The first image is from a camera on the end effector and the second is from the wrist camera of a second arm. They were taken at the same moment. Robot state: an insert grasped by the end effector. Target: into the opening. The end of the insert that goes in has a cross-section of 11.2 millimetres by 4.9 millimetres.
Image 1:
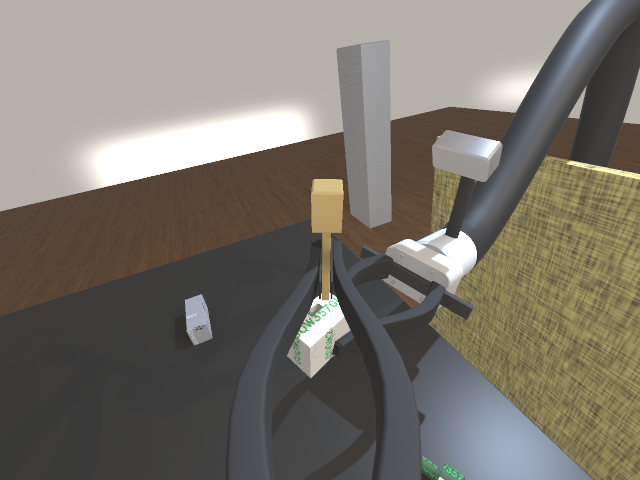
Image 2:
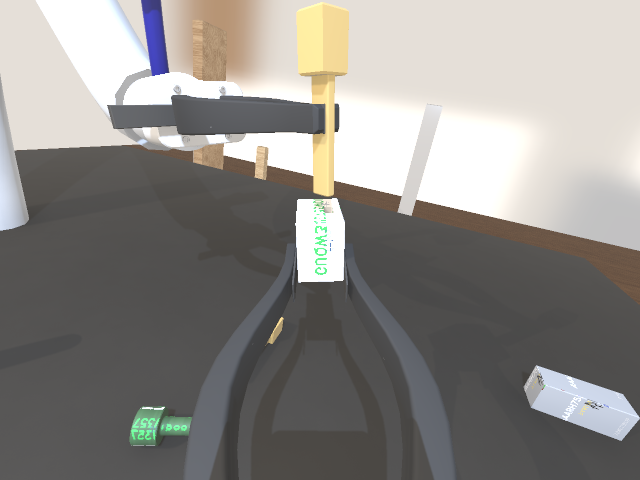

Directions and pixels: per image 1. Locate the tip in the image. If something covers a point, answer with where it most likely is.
[325, 294]
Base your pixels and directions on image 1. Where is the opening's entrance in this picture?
[314, 309]
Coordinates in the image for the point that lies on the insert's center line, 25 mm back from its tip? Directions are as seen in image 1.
[326, 266]
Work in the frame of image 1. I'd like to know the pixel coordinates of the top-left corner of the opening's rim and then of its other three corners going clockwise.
[305, 312], [317, 302], [323, 306], [311, 316]
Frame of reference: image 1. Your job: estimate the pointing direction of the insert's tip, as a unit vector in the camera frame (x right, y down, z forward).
[0.00, 0.80, 0.60]
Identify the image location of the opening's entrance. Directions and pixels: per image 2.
[328, 210]
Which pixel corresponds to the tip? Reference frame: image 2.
[323, 194]
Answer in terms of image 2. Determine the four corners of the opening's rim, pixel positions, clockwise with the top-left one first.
[323, 207], [332, 206], [334, 213], [324, 213]
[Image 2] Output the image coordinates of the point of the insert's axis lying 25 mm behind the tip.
[323, 145]
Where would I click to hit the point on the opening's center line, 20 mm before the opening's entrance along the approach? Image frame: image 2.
[328, 174]
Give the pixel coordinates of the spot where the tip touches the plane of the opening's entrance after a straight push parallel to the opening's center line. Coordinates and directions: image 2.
[323, 214]
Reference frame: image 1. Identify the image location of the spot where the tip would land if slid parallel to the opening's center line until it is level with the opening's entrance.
[325, 306]
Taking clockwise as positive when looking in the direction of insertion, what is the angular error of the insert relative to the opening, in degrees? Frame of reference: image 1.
-42°
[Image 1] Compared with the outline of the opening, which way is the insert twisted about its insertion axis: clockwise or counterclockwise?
It's twisted counterclockwise.
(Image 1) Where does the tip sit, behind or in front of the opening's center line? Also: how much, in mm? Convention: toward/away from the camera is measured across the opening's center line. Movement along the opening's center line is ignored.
3.0 mm behind
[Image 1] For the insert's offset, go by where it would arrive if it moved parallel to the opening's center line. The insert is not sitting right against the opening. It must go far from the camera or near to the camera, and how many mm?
Near to the camera, by 3.0 mm.
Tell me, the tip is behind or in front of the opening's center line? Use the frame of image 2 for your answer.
In front
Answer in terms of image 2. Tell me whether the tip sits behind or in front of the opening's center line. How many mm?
7.4 mm in front
